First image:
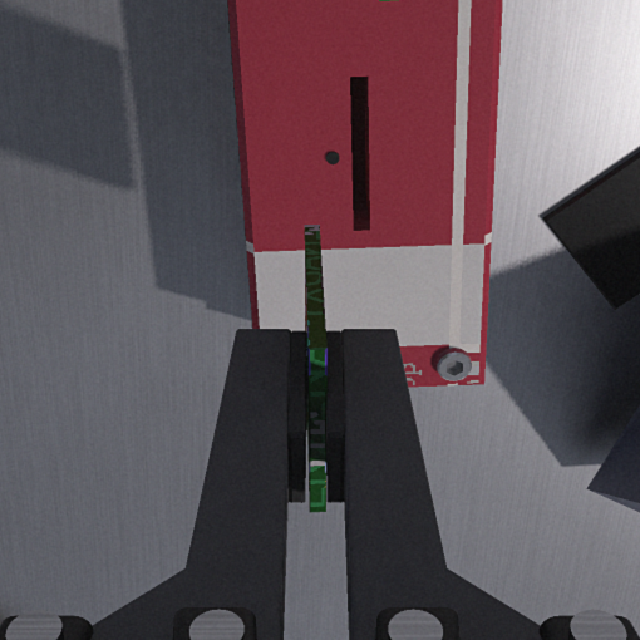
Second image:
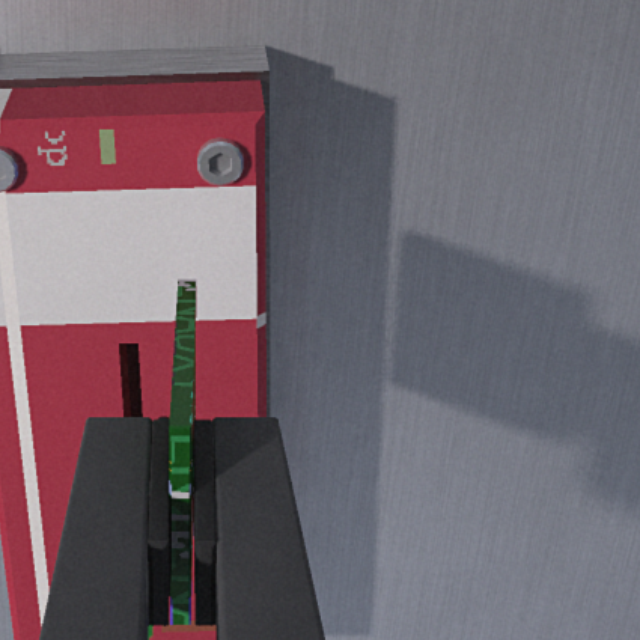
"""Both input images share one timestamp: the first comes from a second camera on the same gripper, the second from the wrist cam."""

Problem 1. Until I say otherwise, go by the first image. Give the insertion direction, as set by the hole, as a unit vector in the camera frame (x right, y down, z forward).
[-0.01, -0.48, 0.88]
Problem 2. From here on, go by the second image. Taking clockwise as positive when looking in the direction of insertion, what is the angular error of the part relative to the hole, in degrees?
2°
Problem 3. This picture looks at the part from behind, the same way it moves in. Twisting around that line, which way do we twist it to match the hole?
Counterclockwise.
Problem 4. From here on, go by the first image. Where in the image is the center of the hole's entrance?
[360, 156]
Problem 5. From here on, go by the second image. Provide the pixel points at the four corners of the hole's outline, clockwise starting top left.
[118, 343], [138, 342], [147, 497], [129, 497]
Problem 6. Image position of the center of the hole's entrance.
[133, 423]
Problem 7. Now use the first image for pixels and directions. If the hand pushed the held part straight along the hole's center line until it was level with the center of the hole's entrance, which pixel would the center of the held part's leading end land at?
[311, 254]
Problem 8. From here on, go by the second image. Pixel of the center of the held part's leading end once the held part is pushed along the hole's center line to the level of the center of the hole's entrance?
[187, 315]
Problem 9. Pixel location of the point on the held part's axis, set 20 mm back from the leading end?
[183, 462]
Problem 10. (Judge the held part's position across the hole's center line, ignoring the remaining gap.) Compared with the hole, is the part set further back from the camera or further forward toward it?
Further forward
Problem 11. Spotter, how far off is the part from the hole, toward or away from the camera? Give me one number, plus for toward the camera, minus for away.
+16.6 mm
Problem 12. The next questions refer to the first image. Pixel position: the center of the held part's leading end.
[312, 299]
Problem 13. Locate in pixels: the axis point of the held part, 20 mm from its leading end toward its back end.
[315, 377]
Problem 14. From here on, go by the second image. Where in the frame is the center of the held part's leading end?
[187, 369]
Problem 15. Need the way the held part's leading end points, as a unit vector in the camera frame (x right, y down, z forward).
[0.02, -0.48, 0.88]
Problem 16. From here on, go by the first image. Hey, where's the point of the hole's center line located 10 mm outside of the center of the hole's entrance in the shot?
[363, 183]
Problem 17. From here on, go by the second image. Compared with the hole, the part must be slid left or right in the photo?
Left
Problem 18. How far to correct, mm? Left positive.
6.4 mm
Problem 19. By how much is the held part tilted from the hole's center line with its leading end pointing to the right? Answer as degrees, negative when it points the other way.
1
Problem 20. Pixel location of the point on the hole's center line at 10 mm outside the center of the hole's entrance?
[130, 464]
